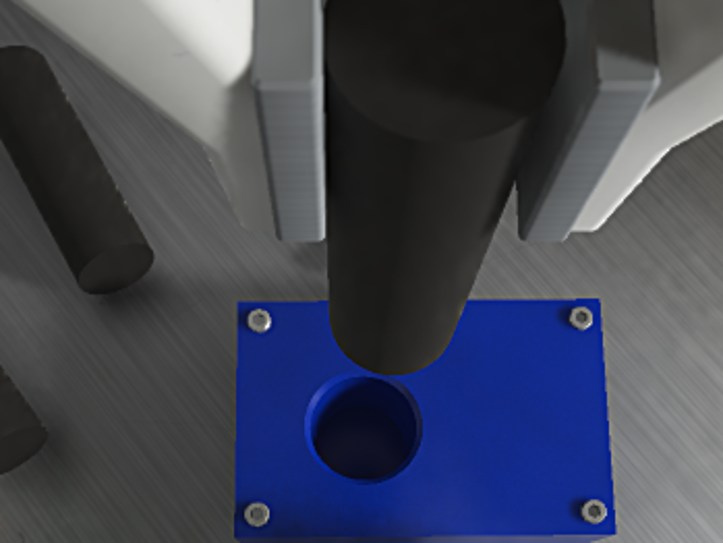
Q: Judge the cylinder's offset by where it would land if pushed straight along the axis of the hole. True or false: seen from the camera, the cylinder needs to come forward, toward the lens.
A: True

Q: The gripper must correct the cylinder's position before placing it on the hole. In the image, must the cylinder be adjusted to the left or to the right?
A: To the left
